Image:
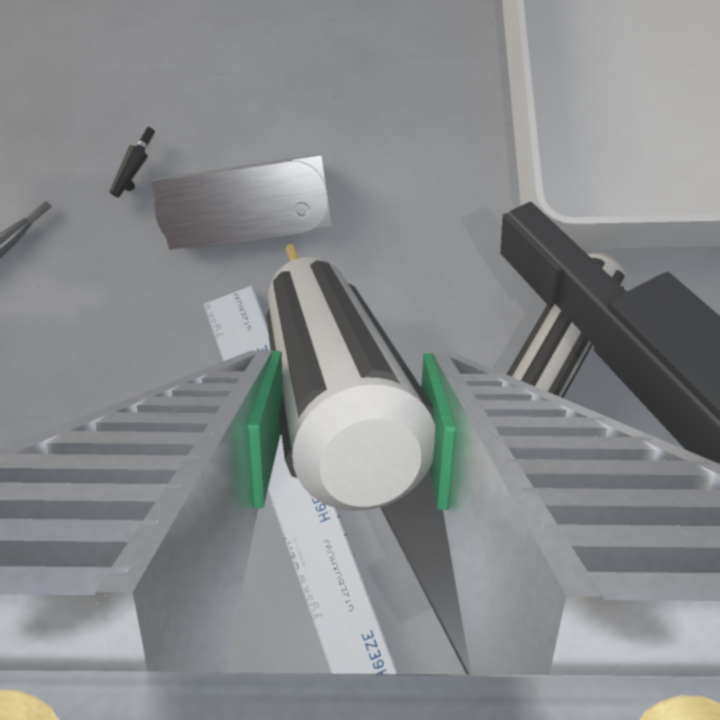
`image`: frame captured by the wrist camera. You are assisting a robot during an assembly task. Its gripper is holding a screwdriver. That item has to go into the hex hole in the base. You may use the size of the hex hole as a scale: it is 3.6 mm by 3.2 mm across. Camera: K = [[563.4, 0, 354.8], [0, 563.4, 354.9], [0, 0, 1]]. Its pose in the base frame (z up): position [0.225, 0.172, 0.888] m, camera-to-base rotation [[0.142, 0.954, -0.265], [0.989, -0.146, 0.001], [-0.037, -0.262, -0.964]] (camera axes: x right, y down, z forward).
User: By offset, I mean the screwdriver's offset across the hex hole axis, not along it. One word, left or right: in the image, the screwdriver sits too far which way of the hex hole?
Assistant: left
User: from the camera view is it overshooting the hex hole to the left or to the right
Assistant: to the left
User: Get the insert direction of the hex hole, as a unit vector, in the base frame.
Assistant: [-0.63, 0.00, -0.78]
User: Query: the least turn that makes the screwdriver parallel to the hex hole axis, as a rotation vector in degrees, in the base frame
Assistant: [6, -1, -5]
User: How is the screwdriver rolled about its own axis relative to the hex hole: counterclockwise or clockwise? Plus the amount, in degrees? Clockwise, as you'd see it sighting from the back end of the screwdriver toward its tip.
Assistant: Hard to tell from this view: somewhere between 21 degrees clockwise and 8 degrees counterclockwise. I'd look again from closer, or from another side.
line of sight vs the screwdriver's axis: 13 degrees
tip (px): (290, 248)
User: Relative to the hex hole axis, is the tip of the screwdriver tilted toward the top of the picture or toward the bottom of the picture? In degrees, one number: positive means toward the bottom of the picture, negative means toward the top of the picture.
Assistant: 0
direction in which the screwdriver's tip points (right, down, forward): [-0.19, -0.39, 0.90]
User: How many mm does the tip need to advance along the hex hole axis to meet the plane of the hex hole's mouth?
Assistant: Hard to tell when looking along the axis: probably 24 to 47 mm. A side view would settle it.
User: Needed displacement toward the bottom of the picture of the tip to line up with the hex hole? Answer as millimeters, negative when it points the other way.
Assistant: -4.5
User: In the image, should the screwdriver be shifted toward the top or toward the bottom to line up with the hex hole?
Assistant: Toward the top
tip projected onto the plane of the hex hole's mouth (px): (295, 223)
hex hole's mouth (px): (301, 211)
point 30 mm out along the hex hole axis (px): (298, 225)
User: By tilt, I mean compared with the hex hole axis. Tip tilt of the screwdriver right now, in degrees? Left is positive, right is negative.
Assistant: +7°
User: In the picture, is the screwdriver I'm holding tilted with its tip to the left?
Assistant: Yes
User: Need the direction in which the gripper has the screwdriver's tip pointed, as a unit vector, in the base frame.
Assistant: [-0.64, -0.13, -0.76]
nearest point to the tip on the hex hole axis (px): (297, 234)
